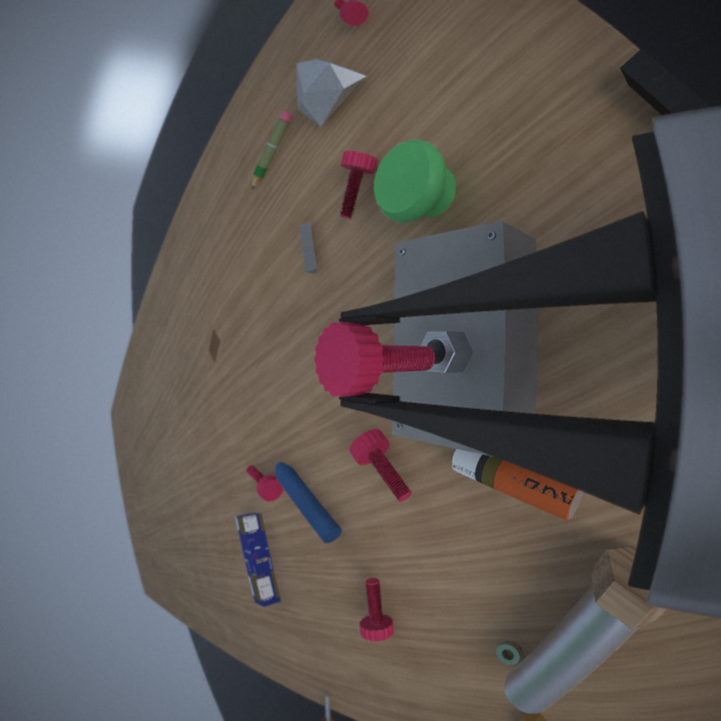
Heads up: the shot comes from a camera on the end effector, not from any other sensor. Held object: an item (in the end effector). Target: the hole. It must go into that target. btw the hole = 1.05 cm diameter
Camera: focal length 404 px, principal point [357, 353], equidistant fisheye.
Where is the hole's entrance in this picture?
[435, 351]
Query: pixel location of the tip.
[425, 358]
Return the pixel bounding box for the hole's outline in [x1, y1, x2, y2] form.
[425, 339, 445, 364]
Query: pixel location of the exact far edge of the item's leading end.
[416, 358]
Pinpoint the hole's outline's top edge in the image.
[435, 339]
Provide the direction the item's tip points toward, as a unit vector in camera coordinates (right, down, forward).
[0.76, 0.00, 0.66]
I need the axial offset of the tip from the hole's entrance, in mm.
8 mm
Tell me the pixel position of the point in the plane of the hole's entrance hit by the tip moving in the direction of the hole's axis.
[437, 358]
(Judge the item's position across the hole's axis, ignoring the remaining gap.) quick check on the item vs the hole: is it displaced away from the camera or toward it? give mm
toward the camera, 1 mm
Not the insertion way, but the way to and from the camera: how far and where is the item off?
1 mm too close to the camera
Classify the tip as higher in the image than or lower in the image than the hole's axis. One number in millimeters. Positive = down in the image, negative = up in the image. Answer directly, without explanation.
3
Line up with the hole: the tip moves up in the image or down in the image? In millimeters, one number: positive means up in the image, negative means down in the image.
3
